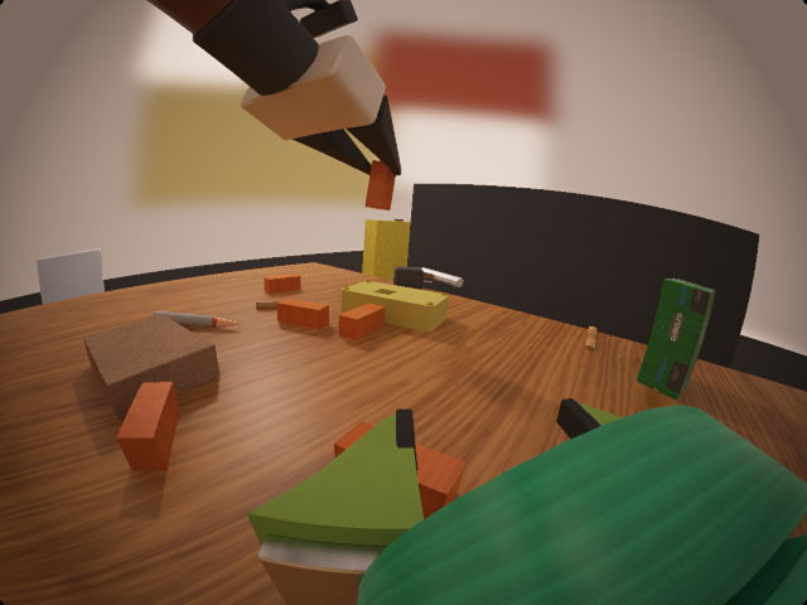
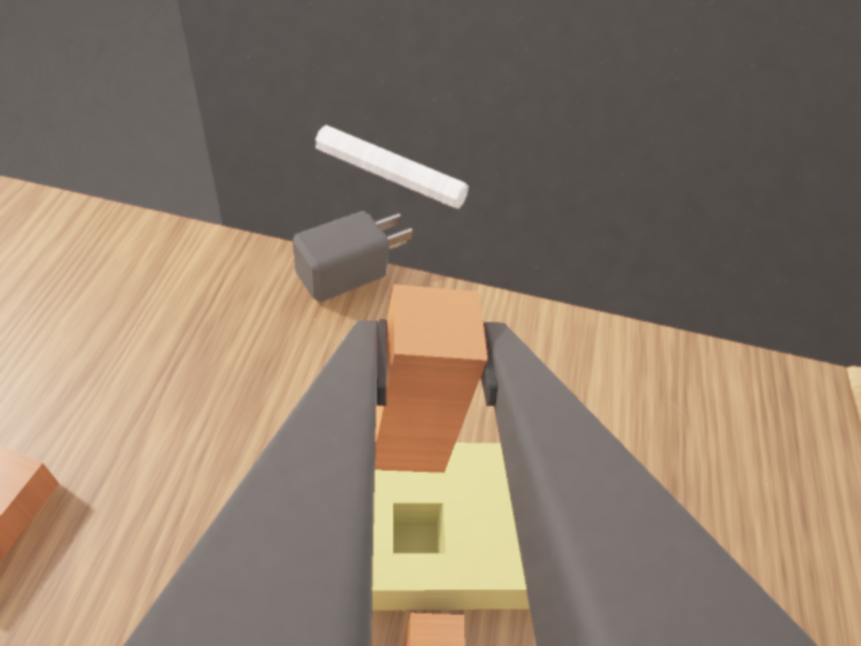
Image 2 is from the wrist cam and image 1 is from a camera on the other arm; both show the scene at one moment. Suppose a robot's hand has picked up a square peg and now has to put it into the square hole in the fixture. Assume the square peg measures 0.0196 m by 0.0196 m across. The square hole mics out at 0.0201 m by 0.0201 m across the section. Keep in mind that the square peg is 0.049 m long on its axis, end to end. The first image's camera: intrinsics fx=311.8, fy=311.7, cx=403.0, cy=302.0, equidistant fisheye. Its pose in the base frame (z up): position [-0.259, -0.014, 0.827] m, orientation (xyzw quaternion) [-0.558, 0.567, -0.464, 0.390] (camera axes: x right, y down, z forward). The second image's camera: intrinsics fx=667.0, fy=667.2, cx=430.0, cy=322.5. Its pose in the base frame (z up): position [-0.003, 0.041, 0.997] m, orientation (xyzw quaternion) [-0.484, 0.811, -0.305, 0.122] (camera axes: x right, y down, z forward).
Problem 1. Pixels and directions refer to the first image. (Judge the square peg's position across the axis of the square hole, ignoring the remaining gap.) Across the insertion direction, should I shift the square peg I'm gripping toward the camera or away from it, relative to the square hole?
I should shift it away from the camera.

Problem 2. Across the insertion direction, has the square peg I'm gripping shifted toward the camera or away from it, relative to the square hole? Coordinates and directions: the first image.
It has shifted toward the camera.

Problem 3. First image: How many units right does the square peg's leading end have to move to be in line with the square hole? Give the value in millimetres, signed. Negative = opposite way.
13.8

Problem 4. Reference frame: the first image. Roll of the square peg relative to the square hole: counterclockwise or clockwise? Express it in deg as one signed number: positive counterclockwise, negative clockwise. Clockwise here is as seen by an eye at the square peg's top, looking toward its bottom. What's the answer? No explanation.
0

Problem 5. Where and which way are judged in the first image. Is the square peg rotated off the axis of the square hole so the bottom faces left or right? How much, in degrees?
5° left

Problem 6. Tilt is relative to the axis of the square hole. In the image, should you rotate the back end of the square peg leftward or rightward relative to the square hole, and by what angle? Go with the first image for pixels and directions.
Leftward, 5°

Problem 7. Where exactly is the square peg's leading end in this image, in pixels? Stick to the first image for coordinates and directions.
(377, 208)

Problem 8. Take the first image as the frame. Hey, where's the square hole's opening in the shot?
(385, 291)

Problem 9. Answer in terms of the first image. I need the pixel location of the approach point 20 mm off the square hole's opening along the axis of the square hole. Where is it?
(386, 273)

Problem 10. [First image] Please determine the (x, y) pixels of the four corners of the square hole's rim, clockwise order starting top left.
(372, 291), (381, 288), (397, 291), (389, 295)

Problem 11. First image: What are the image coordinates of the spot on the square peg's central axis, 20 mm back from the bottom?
(380, 189)

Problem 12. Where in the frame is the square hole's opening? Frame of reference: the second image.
(418, 527)

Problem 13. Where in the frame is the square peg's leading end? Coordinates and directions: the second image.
(407, 439)

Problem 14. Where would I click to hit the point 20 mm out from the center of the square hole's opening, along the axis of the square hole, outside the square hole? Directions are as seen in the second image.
(423, 506)

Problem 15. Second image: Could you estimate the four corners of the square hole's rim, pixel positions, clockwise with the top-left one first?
(392, 502), (443, 502), (445, 553), (392, 553)

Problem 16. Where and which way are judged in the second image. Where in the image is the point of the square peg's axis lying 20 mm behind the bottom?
(418, 397)

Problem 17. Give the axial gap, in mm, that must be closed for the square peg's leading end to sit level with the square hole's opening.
88.2 mm

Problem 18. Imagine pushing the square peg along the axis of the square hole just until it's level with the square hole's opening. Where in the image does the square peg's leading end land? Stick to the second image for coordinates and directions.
(390, 551)

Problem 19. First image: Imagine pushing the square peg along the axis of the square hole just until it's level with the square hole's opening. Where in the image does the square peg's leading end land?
(372, 291)

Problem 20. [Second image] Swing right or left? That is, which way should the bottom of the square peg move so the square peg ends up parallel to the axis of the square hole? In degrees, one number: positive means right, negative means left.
3

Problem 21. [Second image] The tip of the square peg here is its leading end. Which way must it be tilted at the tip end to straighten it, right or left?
right

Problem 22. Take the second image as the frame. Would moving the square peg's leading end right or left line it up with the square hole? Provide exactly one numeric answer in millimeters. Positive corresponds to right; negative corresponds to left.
8.8

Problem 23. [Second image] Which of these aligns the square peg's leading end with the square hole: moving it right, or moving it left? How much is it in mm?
8.8 mm right
